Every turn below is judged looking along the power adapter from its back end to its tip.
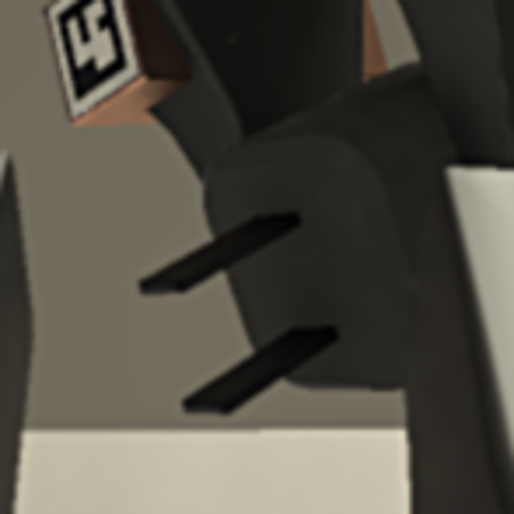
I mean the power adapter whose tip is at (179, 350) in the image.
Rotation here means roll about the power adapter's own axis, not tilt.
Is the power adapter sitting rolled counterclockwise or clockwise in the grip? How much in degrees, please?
counterclockwise, 12°
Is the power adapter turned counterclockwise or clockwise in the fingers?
counterclockwise
